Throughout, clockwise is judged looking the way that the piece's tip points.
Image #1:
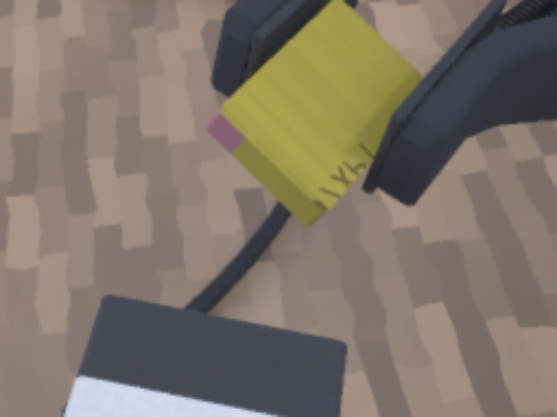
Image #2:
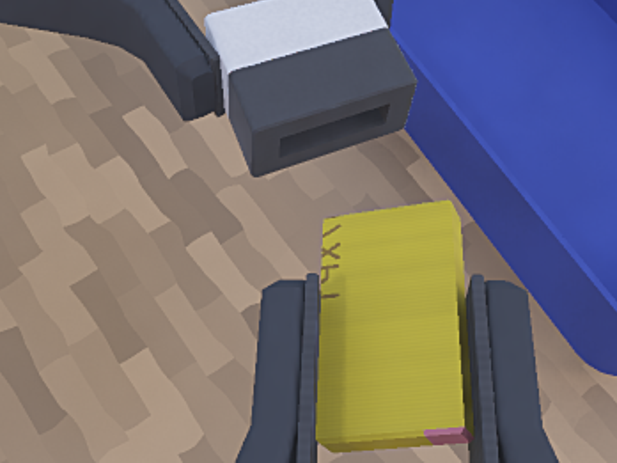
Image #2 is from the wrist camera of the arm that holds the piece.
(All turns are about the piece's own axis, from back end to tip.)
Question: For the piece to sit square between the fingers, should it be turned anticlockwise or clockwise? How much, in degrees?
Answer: 18.4 degrees clockwise
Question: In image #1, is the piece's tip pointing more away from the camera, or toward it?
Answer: toward
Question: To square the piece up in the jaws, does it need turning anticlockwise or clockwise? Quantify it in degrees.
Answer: 18.4 degrees clockwise
